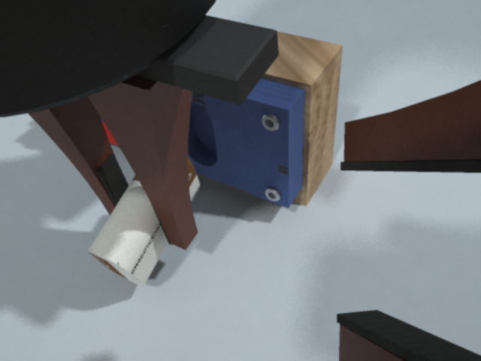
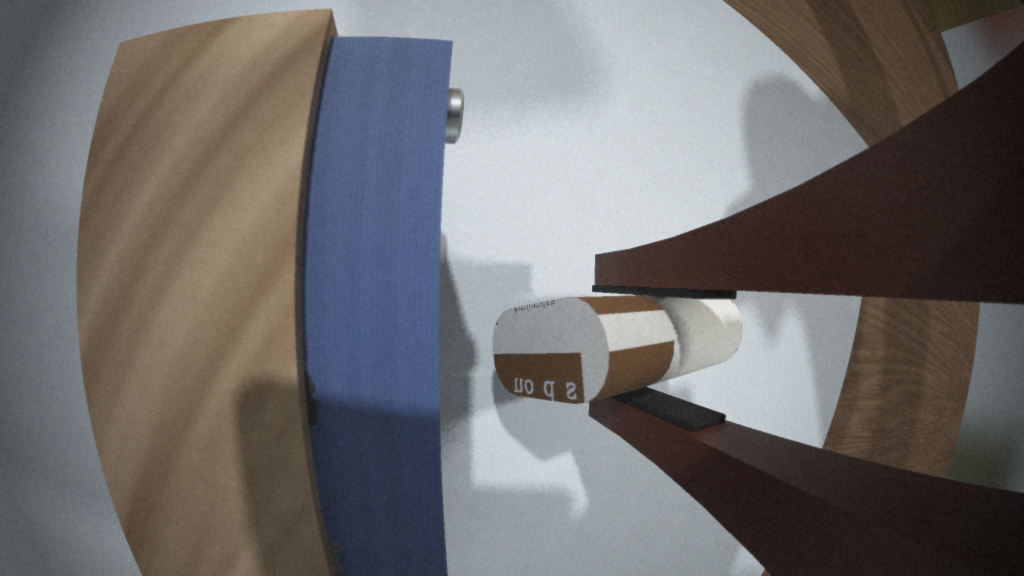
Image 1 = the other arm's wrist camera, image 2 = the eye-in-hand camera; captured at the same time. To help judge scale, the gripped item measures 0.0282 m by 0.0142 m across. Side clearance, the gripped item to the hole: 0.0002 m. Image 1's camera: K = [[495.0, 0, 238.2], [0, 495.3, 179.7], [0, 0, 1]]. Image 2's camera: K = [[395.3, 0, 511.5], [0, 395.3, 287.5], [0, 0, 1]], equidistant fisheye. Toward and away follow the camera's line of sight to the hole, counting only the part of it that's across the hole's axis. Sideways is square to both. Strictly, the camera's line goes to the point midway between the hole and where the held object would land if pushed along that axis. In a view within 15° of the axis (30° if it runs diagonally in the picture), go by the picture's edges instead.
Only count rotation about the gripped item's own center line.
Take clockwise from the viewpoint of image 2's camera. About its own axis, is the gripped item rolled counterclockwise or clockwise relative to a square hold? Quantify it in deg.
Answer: counterclockwise, 10°

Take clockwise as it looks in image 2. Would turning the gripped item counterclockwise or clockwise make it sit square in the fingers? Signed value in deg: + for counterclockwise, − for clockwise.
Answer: -10

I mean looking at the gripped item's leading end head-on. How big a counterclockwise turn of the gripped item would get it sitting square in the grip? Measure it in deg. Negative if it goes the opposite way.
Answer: -10

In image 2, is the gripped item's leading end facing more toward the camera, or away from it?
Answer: toward
